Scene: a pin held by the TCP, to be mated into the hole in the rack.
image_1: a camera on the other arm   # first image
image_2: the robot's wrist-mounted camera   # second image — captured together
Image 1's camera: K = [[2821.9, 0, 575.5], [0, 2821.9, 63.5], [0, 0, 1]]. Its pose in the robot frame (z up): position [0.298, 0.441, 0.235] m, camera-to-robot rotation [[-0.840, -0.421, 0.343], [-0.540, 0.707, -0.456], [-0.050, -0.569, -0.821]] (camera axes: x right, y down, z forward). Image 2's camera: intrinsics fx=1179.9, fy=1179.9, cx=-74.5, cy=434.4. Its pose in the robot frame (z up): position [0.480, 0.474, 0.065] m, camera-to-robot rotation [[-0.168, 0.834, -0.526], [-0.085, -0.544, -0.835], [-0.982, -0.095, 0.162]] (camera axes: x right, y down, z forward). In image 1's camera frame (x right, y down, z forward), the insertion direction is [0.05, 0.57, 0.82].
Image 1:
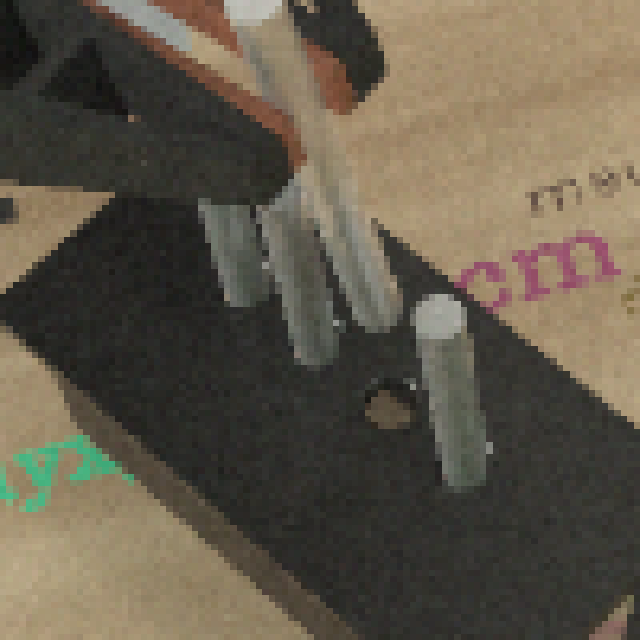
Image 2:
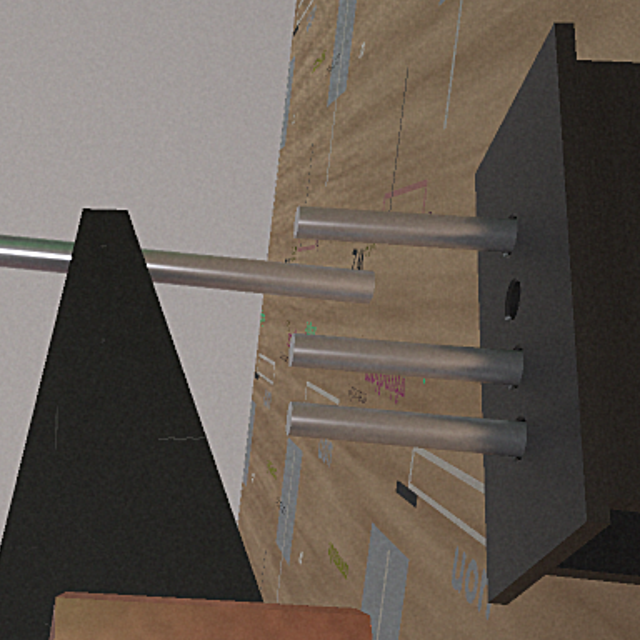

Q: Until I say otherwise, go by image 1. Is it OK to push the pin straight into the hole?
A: No. Tilt the pin's rear end 5 degrees to the right, pivoting on its tip. Move the pin 0.7 mm to the left. Then push it straight in.
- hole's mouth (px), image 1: [390, 401]
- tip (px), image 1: [378, 308]
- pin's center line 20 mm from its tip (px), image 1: [330, 188]
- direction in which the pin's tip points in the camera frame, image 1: [0.12, 0.52, 0.84]
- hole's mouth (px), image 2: [512, 300]
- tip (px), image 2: [369, 287]
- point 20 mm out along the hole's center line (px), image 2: [336, 287]
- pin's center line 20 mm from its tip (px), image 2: [202, 271]
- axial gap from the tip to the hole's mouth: 16.0 mm
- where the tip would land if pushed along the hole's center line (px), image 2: [510, 297]
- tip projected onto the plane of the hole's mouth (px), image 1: [399, 402]
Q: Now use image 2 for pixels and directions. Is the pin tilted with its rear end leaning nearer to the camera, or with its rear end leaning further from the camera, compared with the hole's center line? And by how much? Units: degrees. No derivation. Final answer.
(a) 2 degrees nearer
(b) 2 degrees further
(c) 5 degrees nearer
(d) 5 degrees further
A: c
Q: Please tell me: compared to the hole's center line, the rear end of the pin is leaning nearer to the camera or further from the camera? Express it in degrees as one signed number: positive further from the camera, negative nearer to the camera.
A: -5
